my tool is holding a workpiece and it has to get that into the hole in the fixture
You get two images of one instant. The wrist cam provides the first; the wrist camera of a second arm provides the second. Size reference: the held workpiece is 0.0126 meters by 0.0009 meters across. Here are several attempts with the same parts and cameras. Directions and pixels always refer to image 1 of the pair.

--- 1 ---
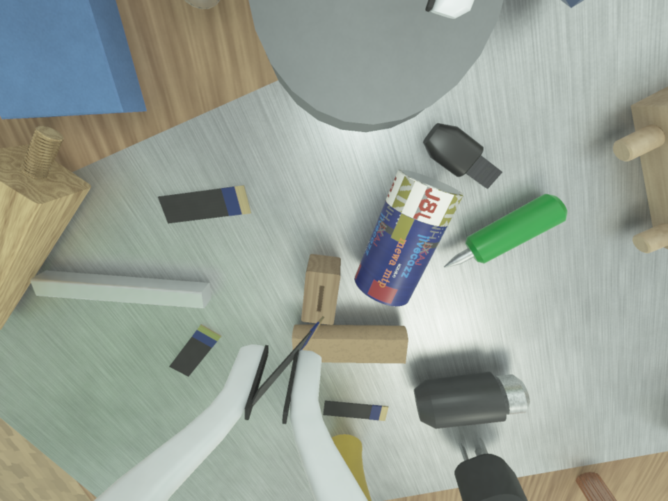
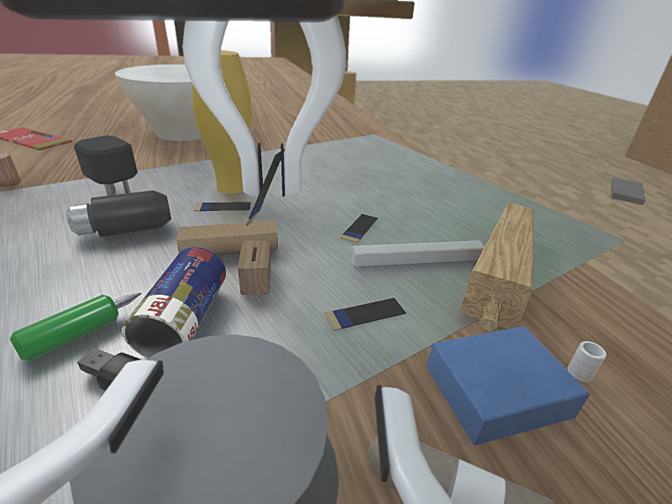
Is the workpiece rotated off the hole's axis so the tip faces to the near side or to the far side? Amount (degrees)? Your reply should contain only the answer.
far side, 3°
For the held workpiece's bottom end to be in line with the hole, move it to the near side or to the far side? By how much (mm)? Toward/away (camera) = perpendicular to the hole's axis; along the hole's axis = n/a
far side, 0.5 mm
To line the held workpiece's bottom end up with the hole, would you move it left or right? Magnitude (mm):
left, 0.1 mm

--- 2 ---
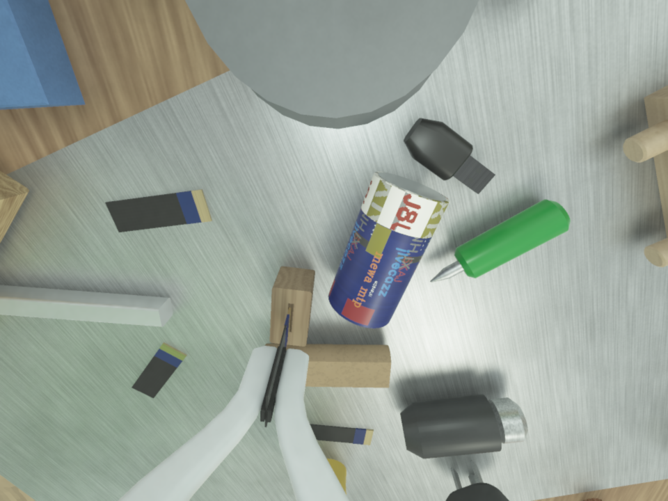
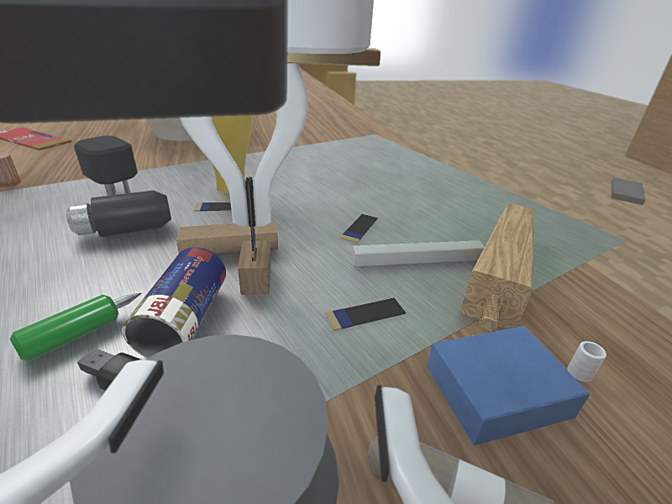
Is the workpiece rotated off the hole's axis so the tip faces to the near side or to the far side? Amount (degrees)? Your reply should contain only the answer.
0°
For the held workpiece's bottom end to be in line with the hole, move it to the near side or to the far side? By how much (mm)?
0.0 mm
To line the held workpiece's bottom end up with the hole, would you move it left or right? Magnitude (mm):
0.0 mm
